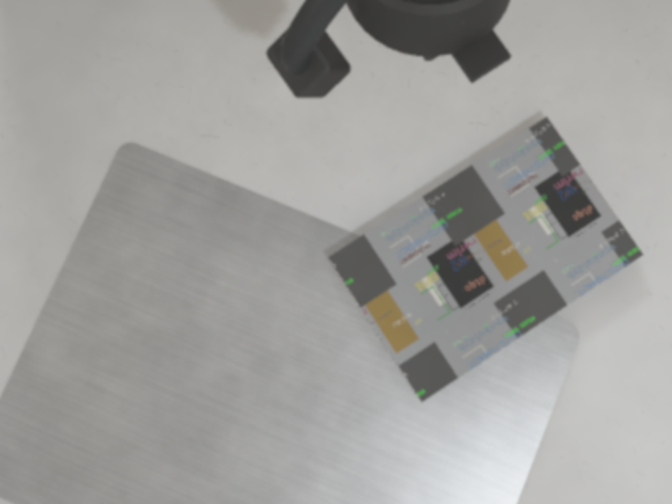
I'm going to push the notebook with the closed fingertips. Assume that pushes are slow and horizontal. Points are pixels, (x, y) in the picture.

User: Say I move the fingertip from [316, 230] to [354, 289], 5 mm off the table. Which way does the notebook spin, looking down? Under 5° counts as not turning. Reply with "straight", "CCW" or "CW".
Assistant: CCW
